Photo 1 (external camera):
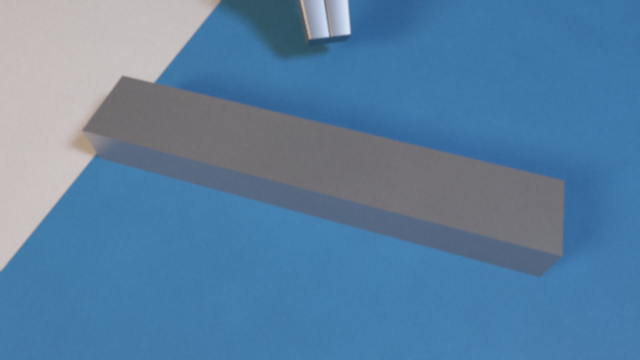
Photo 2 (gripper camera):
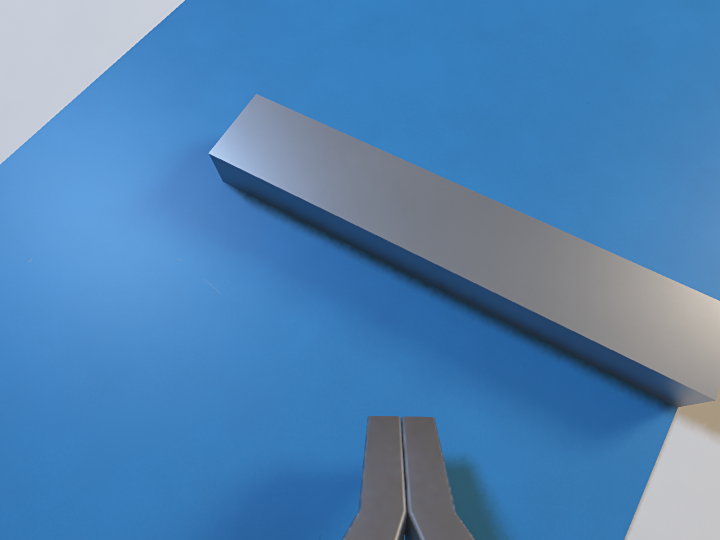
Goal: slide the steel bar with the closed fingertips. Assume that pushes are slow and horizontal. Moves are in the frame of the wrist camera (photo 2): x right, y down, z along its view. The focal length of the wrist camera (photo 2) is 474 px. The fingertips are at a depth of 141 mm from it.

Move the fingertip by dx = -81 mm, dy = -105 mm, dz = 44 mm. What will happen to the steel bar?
It slides along with almost no turn.

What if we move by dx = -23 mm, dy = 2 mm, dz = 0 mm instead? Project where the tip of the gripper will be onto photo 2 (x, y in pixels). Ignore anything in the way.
[324, 437]

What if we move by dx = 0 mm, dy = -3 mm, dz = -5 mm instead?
[401, 428]
